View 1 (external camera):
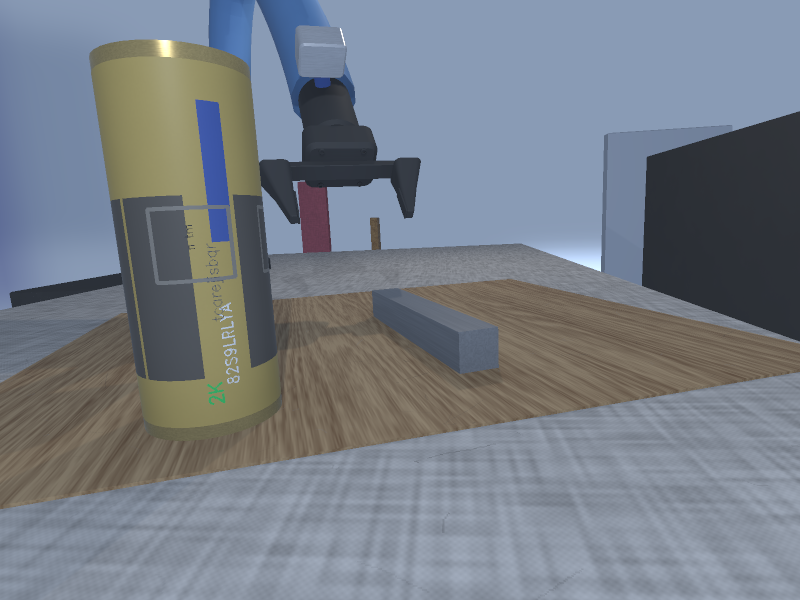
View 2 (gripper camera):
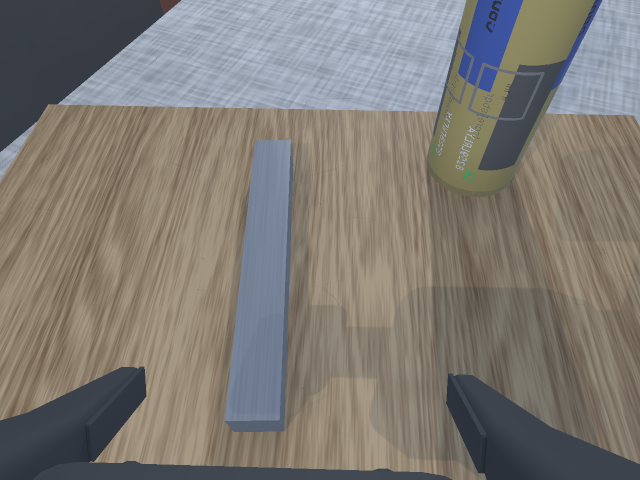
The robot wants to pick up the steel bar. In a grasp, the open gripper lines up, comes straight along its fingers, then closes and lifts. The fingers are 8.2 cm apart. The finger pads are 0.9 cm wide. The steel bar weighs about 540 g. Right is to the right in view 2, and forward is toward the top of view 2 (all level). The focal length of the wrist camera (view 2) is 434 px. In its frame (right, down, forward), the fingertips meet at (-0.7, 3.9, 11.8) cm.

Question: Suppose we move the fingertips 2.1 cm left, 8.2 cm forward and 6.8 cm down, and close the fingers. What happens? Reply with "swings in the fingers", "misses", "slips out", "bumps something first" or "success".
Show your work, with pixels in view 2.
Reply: Open fingertips: (187, 260) and (348, 262)
Their height above the table: 1.0 cm
Way in: clear.
The fingers overlap it by 1.9 cm from their tips.
Width at the pads: 2.1 cm
Once gripped, the pads press on it head-on.
Weight: about 540 g
Center of mass: (267, 262)
The pads can hold that.
Answer: success

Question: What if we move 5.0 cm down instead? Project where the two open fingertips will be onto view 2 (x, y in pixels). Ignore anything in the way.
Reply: (192, 421) and (416, 427)

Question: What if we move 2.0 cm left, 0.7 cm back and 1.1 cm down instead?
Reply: (81, 418) and (369, 426)
